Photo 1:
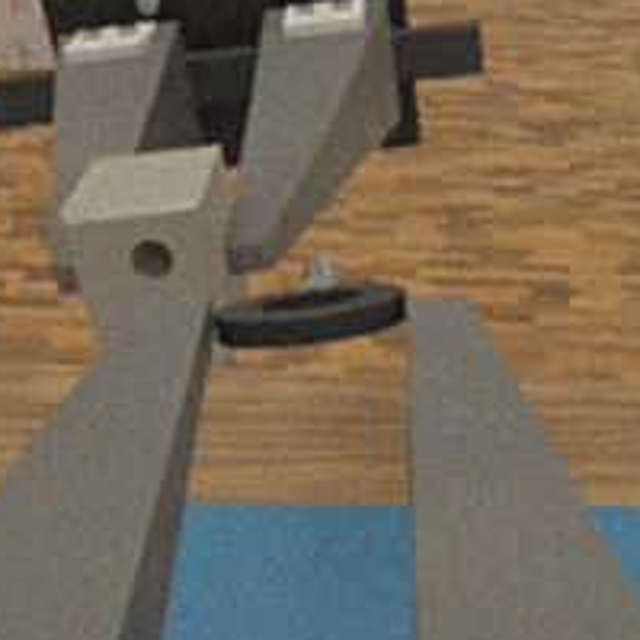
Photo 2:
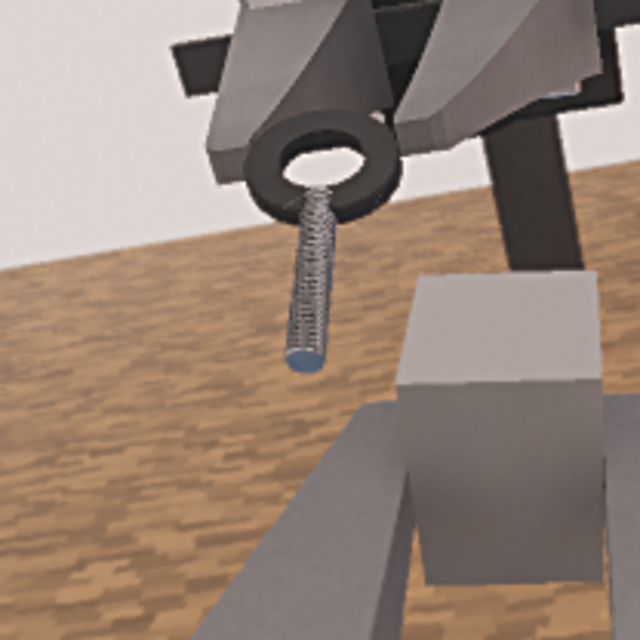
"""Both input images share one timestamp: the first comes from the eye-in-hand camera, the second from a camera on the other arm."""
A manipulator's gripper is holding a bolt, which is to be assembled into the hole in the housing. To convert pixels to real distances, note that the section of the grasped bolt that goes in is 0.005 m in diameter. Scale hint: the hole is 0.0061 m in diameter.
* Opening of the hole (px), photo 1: (152, 259)
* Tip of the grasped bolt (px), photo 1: (322, 270)
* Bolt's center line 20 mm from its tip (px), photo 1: (317, 291)
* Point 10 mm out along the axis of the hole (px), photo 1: (139, 290)
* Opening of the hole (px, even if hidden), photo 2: (499, 330)
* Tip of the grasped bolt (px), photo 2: (304, 362)
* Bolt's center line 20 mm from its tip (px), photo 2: (316, 246)
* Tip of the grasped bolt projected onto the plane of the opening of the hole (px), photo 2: (303, 365)
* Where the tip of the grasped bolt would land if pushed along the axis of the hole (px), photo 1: (323, 267)

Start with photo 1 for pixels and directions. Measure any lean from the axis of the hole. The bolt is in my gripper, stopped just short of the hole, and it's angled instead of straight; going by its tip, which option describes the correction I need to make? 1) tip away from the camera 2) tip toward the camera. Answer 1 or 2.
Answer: 2

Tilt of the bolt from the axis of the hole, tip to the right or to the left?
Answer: Right

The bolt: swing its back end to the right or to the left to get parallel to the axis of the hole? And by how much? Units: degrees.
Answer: 4 degrees right

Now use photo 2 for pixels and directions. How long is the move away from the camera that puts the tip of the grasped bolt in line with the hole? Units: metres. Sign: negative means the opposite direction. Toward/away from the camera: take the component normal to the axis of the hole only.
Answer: -0.011
